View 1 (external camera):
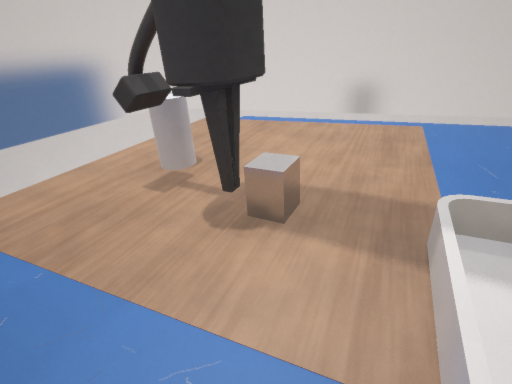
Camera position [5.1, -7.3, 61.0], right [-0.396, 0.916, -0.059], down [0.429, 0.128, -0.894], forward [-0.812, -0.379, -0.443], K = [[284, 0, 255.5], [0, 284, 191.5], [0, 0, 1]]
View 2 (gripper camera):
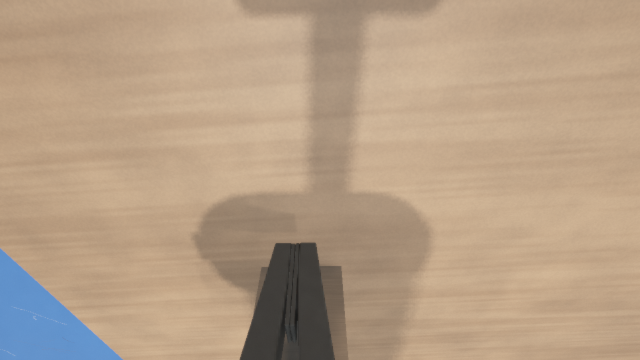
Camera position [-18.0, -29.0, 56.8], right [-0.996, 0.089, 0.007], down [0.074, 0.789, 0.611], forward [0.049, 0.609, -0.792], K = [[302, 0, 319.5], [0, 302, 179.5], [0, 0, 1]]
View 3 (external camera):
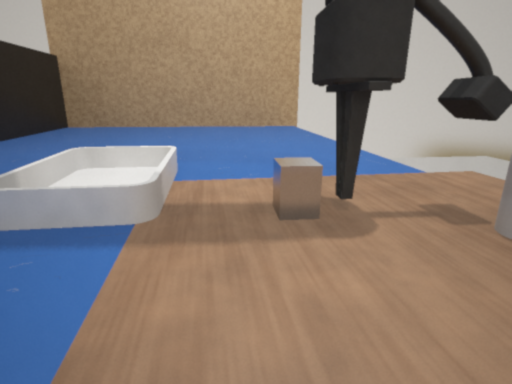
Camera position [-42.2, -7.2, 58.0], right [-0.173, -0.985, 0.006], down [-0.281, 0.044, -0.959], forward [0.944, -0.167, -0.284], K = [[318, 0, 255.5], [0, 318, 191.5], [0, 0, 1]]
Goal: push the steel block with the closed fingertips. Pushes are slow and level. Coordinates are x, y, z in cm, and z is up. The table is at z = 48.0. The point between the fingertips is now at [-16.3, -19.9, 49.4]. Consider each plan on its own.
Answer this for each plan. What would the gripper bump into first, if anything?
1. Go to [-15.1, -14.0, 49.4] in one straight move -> The steel block
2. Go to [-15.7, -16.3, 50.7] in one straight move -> The steel block
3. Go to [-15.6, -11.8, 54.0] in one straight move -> The steel block
